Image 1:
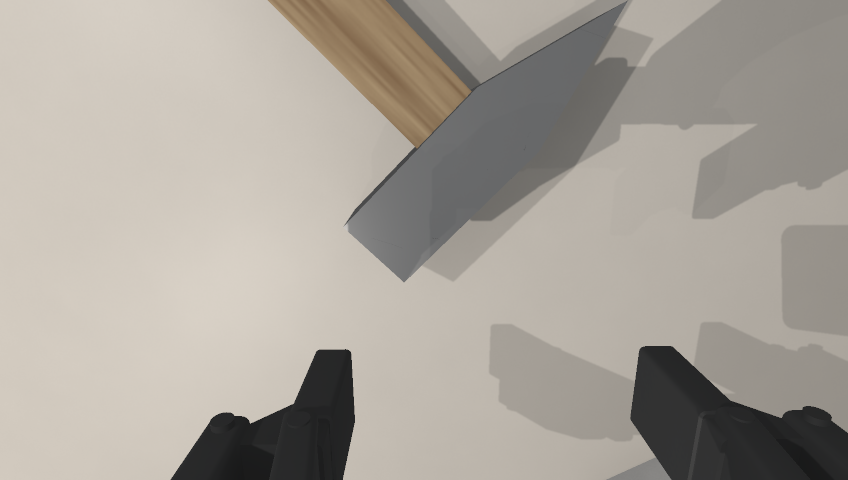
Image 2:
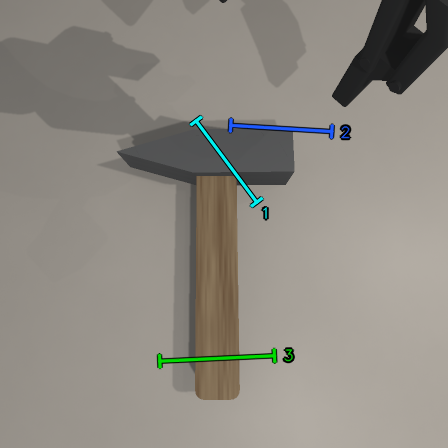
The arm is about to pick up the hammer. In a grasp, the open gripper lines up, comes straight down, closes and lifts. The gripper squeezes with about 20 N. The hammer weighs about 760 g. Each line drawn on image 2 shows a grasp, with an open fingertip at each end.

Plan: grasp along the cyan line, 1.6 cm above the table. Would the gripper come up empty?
No.

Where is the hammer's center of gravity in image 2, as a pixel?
(222, 167)
